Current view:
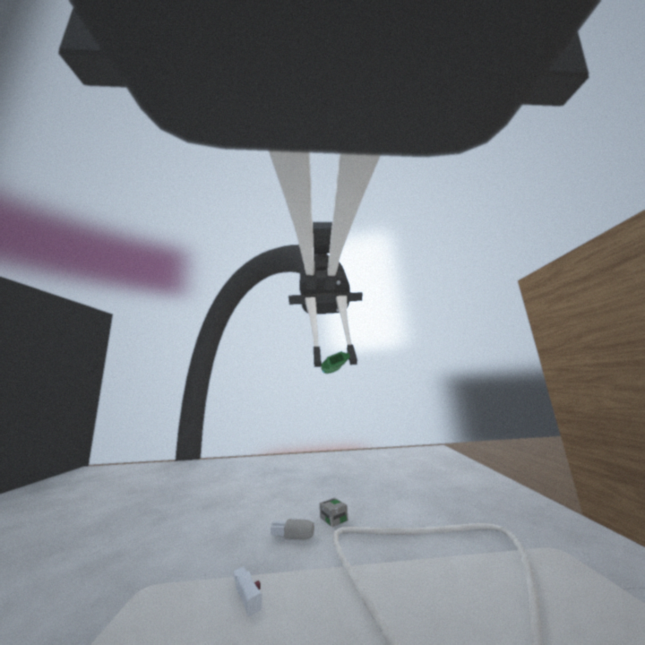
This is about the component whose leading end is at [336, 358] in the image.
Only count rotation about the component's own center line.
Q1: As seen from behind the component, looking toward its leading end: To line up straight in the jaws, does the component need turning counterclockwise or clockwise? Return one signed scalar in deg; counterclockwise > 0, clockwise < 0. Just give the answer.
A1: 19
